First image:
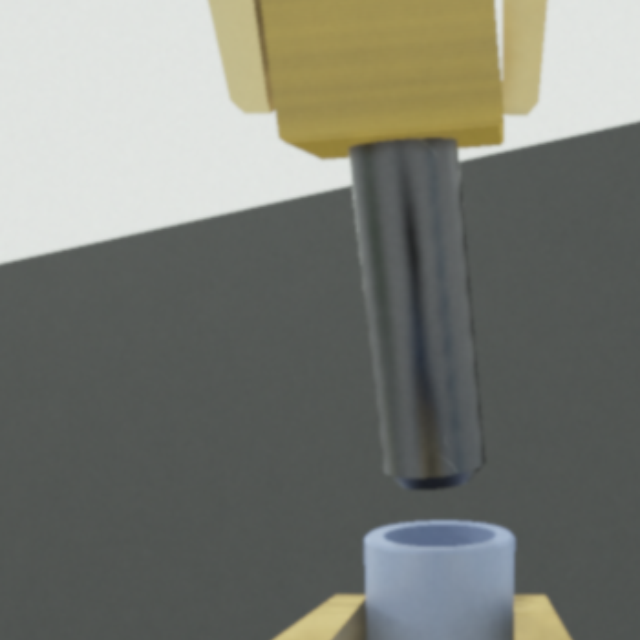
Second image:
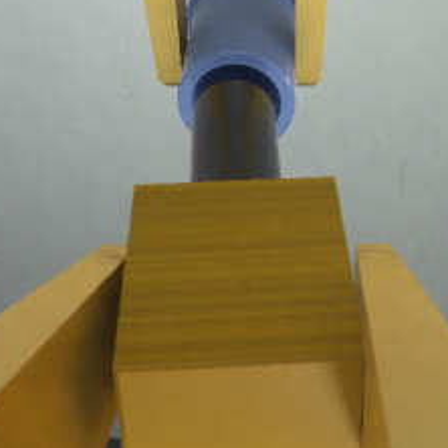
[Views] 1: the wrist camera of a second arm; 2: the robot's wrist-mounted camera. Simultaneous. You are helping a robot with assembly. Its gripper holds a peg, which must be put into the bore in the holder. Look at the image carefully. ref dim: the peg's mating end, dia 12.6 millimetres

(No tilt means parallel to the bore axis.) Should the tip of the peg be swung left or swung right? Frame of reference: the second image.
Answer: It should be swung right.
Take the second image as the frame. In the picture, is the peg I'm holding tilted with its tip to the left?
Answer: Yes
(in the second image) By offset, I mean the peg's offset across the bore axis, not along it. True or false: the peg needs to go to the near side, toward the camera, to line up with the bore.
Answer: False
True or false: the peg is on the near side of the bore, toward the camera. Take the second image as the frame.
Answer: True
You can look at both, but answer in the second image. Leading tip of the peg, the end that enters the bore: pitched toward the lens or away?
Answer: Away
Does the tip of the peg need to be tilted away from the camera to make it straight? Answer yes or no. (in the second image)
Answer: no
